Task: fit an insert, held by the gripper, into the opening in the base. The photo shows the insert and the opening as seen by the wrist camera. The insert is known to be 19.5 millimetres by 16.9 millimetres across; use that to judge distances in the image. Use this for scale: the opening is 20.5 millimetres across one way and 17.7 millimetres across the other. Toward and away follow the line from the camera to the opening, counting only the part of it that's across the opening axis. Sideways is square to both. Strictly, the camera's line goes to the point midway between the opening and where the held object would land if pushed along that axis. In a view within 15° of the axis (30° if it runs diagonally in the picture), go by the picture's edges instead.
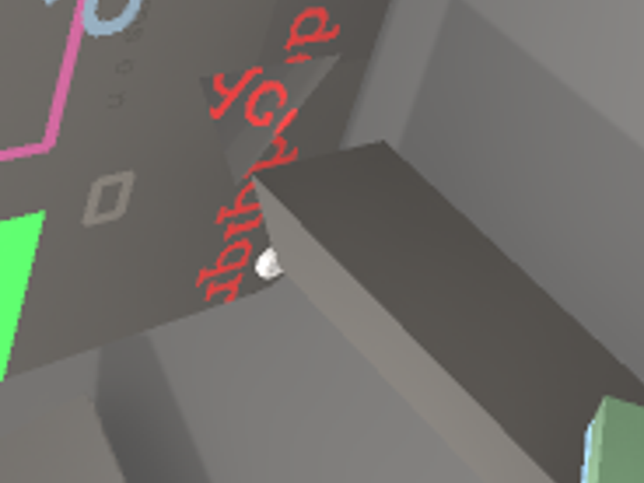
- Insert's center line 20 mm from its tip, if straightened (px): (418,296)
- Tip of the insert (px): (305,193)
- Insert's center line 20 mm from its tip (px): (415,302)
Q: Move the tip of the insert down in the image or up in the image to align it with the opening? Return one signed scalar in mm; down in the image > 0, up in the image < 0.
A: -3.8
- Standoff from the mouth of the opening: 10.2 mm
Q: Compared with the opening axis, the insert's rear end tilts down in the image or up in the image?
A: Down
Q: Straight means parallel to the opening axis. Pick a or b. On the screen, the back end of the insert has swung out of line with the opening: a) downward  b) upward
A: a
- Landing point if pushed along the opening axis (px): (253,144)
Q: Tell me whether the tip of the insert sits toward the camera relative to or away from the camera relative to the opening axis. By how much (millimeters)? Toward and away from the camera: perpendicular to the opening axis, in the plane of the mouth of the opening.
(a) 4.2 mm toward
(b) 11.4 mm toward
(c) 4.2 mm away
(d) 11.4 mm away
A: c
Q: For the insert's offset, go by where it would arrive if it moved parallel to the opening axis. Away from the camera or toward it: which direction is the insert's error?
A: Away from the camera.
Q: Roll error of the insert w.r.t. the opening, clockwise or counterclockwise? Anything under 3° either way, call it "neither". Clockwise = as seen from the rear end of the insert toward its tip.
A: neither
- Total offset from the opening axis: 5.7 mm
